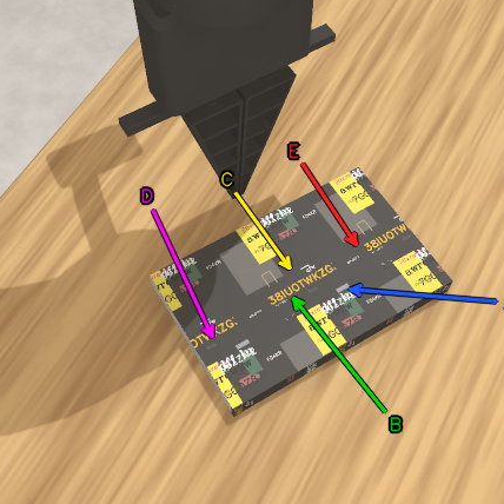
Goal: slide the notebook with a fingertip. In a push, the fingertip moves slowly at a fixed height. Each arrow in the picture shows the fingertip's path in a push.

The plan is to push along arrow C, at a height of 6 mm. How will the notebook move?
It slides along with almost no turn.
